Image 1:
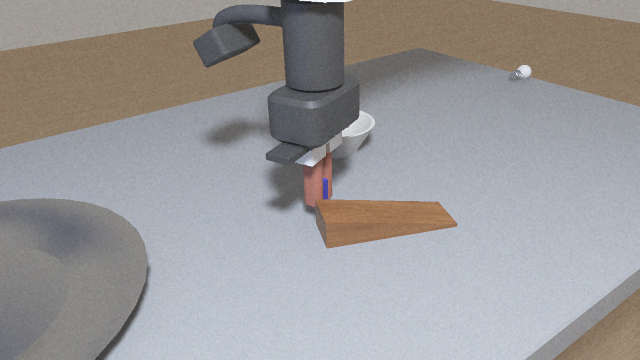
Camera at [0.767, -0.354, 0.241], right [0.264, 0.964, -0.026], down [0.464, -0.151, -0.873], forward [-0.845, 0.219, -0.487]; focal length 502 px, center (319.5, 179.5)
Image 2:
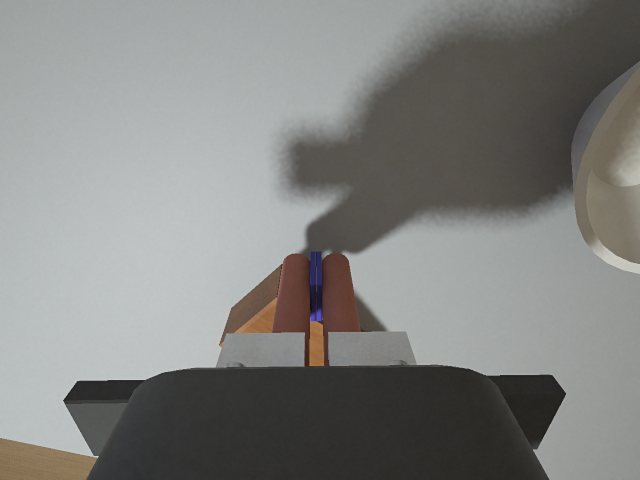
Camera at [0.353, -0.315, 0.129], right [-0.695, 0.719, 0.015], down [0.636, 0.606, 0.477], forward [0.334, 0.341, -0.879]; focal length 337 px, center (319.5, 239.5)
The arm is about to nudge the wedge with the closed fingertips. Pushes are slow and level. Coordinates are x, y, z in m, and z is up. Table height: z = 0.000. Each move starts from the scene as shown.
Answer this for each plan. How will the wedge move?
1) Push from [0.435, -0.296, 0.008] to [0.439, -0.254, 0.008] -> It slides along with almost no turn.
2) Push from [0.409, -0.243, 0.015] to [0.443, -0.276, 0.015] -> It slides, and turns counterclockwise by about 25° (seen from above).
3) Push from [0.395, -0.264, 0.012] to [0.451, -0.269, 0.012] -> It slides, and turns counterclockwise by about 35° (seen from above).
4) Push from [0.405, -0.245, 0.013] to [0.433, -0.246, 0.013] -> It slides, and turns counterclockwise by about 20° (seen from above).
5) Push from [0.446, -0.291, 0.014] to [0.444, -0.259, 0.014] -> It slides along with almost no turn.
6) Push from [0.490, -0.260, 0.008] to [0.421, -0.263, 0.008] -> It slides, and turns clockwise by about 40° (seen from above).
